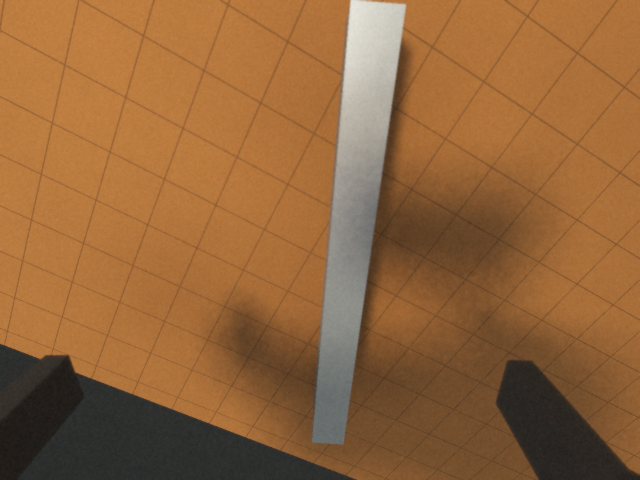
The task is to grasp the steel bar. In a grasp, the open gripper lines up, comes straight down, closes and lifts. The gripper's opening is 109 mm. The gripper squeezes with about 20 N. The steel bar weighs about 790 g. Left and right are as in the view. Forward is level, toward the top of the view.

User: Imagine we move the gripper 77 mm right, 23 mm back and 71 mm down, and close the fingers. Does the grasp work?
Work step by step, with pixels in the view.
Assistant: Open fingertips: (352, 303) and (582, 305)
Their height above the table: 18 mm
Way in: a finger hits the steel bar at (340, 305).
Answer: No

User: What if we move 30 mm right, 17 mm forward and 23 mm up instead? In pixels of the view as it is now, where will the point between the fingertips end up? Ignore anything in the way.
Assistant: (442, 413)

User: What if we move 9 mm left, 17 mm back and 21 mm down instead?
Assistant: (268, 369)
